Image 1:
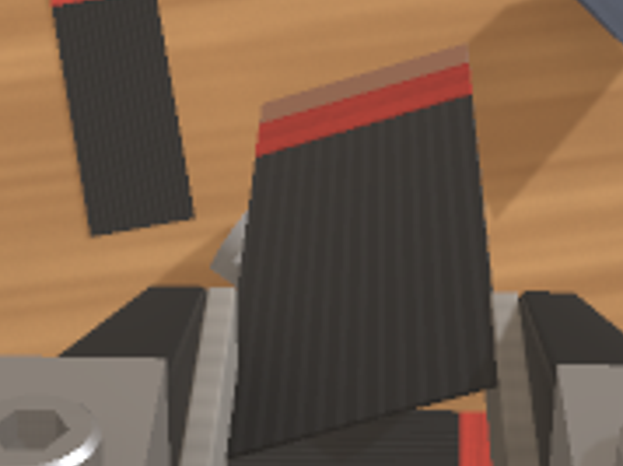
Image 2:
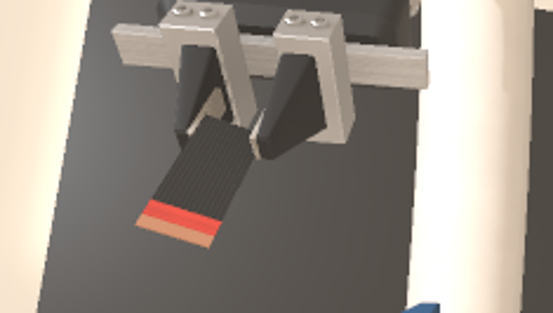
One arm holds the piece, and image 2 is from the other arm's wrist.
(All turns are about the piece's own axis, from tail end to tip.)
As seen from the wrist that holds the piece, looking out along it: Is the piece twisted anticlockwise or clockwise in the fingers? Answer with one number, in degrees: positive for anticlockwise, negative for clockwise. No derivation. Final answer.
19
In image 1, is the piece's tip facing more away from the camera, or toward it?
away
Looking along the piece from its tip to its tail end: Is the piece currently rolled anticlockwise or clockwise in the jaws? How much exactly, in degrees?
clockwise, 19°
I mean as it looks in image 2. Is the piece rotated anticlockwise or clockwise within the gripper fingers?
clockwise
